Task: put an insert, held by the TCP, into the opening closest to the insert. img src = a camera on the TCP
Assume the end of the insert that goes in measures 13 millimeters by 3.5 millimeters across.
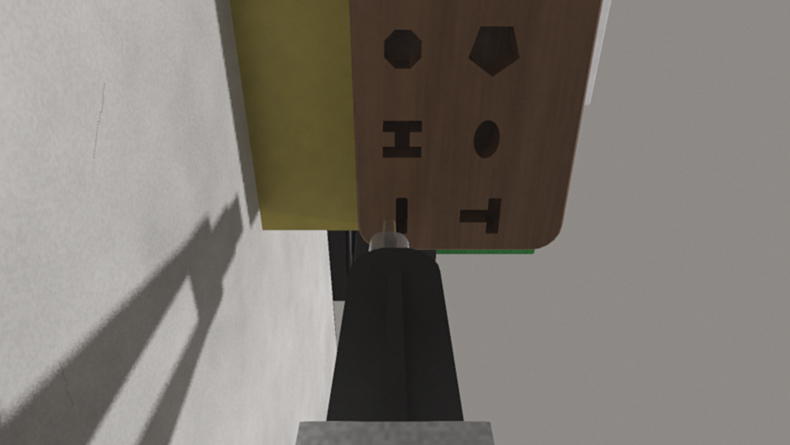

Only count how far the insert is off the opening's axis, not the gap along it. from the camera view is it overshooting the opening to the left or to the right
to the left

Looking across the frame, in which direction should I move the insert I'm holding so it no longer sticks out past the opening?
To the right.

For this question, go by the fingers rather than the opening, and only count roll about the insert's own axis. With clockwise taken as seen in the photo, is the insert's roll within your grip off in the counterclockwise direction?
No

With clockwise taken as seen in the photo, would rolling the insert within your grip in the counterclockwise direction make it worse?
No

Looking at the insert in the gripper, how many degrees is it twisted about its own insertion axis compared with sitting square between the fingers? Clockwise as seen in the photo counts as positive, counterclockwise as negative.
9°

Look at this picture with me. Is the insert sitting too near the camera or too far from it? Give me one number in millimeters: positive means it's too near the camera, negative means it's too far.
-3.5 mm

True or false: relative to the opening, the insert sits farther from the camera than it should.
True

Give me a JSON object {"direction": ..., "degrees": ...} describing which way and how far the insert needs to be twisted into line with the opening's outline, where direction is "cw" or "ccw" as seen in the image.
{"direction": "ccw", "degrees": 9}

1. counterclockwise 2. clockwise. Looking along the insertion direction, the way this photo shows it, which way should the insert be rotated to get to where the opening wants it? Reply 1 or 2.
1

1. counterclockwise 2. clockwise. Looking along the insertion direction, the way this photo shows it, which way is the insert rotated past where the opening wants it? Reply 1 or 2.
2
